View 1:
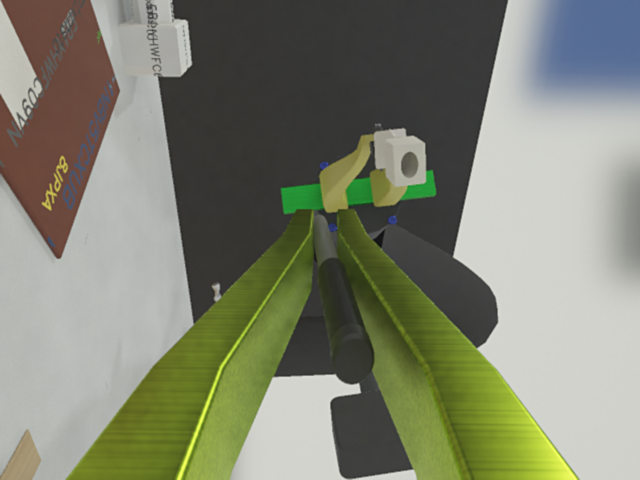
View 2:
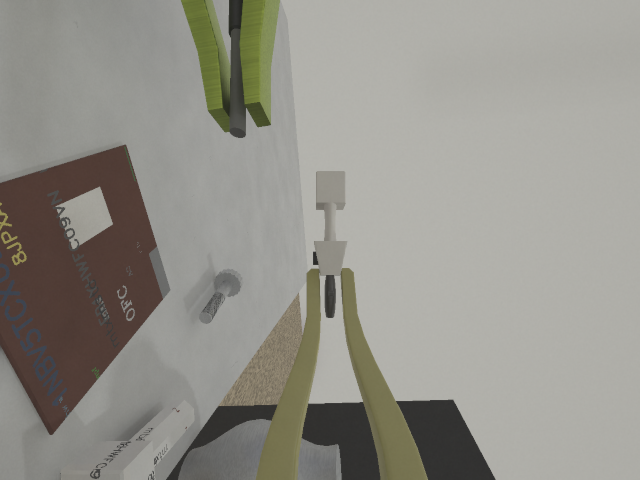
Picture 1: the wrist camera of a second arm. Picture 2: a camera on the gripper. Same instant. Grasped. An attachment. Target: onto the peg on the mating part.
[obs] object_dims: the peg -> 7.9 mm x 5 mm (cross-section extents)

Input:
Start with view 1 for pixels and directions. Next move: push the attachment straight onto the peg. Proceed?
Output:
No. Swing the attachment's back end 2° down in the image, pivoting on its leading end. Turn it 6° counterclockwise, as seen from its back end. Move the attachment 29.4 mm left and 16.0 mm down in the image. Then guide it straight on.

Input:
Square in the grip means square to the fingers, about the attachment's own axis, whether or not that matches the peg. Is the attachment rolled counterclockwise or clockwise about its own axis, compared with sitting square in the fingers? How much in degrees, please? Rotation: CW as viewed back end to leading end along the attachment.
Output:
0°
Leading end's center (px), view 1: (409, 165)
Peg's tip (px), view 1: (319, 227)
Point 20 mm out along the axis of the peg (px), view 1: (314, 208)
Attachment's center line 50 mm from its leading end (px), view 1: (375, 135)
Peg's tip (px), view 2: (237, 133)
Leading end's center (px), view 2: (330, 176)
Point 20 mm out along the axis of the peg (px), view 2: (236, 191)
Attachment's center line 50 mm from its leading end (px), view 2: (330, 316)
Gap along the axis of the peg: 11.1 mm
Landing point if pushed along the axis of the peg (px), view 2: (329, 147)
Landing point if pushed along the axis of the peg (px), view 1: (419, 172)

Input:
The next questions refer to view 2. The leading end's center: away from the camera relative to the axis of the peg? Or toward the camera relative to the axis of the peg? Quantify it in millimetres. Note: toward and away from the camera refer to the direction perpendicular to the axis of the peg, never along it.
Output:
Away, 10.6 mm

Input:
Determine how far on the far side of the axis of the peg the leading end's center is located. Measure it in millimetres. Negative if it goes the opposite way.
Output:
10.6

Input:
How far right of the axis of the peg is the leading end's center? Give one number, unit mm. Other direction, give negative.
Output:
31.8

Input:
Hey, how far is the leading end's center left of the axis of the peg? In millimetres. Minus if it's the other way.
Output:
-31.8
